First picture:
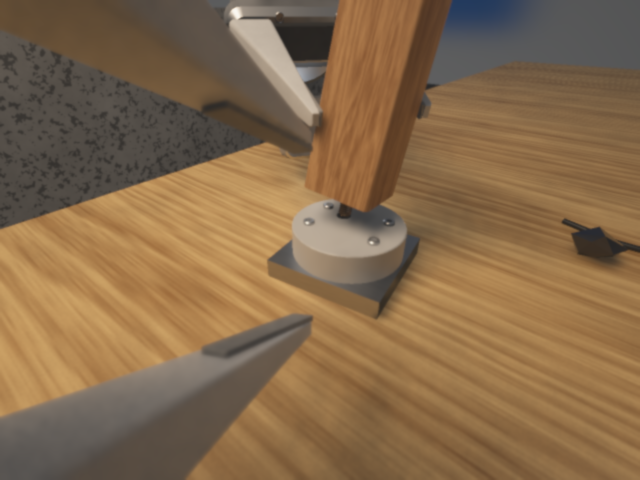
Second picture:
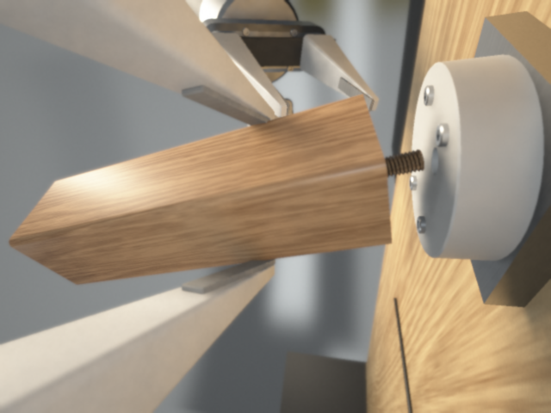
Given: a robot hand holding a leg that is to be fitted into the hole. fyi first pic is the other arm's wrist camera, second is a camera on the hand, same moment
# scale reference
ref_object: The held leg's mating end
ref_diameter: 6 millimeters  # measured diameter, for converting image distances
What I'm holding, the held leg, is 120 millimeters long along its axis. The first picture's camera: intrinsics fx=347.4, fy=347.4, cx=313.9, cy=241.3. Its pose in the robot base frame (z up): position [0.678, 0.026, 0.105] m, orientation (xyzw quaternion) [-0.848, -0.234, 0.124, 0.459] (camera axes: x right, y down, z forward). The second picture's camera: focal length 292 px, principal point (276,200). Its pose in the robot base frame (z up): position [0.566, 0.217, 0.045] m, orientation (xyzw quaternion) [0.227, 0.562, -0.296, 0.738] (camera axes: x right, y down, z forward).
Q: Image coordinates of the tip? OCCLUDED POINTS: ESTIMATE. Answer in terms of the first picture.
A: (344,213)
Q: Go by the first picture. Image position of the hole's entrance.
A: (343,215)
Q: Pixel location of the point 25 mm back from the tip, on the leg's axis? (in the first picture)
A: (357,160)
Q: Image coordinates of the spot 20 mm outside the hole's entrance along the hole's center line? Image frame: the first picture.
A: (346,174)
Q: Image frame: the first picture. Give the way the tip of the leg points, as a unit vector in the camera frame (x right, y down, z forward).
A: [-0.18, 0.85, 0.49]
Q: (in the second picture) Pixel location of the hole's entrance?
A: (434,161)
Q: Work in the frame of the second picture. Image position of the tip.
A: (421,159)
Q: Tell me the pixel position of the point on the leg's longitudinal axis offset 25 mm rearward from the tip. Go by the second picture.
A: (326,179)
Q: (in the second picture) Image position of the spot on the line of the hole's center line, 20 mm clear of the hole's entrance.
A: (351,164)
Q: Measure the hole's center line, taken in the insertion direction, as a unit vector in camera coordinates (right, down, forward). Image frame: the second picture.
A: [0.96, 0.00, -0.27]
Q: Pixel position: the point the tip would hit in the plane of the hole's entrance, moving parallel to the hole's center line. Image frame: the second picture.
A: (432,159)
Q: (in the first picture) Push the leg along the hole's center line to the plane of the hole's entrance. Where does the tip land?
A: (344,218)
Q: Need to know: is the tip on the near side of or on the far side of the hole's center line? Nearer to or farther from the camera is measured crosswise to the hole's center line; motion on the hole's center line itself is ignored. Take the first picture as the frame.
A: Near side
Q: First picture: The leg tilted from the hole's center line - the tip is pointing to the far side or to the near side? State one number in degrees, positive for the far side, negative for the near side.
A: -4.3
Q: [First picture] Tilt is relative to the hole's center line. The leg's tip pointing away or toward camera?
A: toward
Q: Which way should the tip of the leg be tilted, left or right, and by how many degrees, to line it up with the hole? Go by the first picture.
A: Right, 9.7 degrees
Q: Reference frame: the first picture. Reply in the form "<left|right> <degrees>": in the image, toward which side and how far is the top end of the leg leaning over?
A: right 9.7
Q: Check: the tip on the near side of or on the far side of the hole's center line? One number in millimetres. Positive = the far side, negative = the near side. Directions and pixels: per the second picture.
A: 2.7
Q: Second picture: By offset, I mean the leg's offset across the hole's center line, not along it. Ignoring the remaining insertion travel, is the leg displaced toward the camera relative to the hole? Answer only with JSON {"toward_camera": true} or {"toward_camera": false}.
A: {"toward_camera": false}
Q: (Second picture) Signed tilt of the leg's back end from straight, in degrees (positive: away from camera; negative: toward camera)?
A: -1.7°
